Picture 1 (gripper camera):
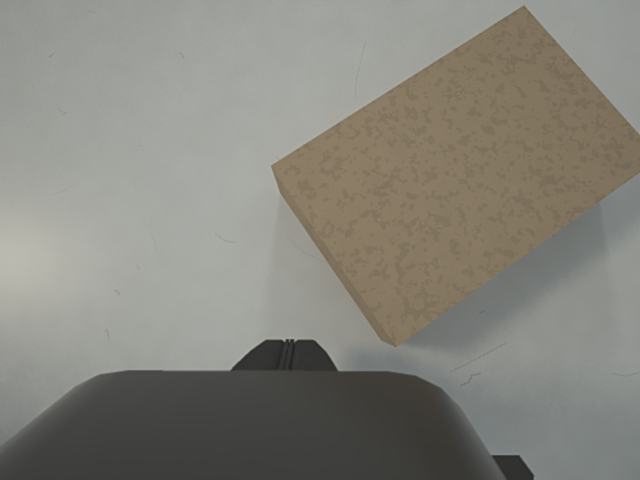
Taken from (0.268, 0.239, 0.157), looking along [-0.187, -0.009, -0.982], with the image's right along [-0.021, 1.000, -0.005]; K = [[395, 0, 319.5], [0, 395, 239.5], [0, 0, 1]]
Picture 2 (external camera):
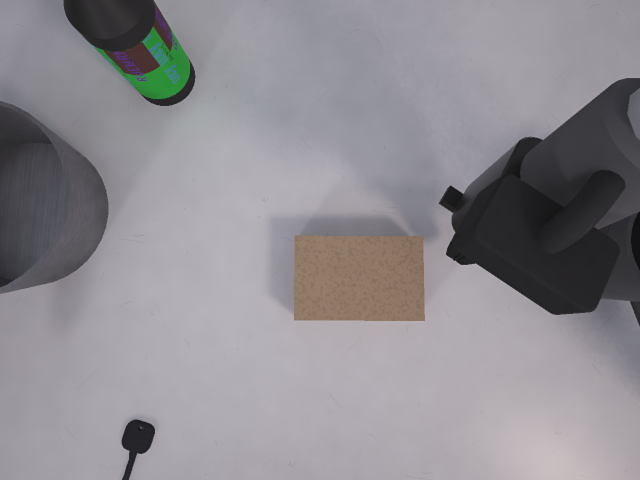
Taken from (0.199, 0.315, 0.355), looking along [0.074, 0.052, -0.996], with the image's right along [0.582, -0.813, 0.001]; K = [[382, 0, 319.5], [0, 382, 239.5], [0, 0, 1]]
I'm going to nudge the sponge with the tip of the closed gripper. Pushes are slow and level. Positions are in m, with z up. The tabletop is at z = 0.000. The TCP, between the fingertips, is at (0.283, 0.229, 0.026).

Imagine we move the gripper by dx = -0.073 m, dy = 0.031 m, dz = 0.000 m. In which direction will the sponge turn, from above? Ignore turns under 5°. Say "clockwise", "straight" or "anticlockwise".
clockwise

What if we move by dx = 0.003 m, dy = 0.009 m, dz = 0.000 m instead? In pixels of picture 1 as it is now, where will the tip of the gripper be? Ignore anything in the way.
(317, 372)

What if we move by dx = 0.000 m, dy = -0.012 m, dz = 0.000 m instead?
(251, 361)
